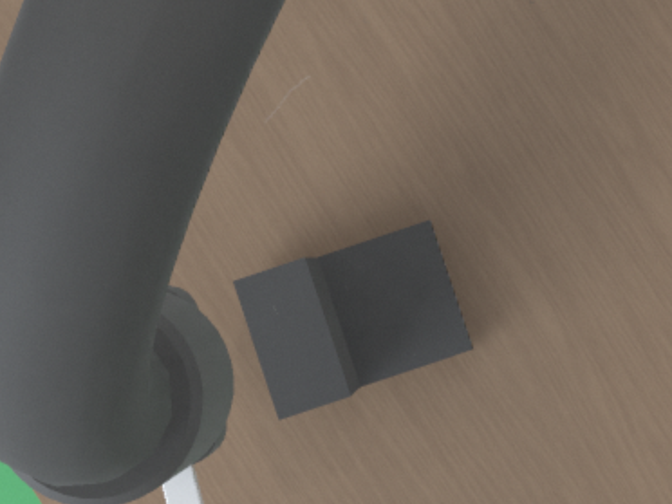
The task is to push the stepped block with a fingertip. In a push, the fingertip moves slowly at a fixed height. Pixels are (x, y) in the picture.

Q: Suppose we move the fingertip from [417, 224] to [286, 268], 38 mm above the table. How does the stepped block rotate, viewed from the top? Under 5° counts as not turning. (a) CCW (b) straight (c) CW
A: a
